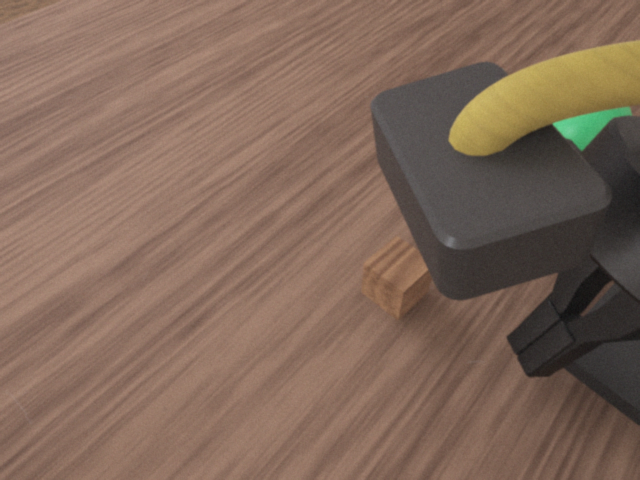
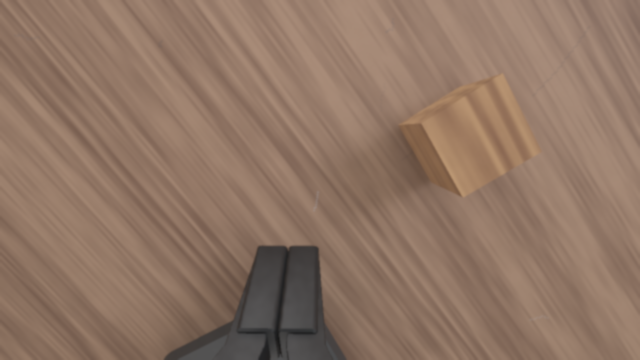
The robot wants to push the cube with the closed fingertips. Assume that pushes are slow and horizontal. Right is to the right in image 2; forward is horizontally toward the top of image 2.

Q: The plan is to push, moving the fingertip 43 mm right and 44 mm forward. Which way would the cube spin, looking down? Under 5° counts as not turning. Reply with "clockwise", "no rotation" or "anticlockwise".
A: clockwise

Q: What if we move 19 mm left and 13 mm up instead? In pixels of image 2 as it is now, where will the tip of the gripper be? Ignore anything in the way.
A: (214, 281)

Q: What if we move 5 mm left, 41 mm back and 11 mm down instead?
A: (280, 348)
